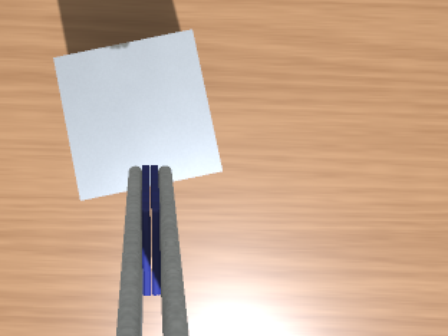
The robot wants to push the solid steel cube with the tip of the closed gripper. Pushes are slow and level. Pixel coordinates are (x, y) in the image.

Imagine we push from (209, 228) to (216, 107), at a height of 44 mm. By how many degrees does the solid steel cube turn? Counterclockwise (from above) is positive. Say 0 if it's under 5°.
38
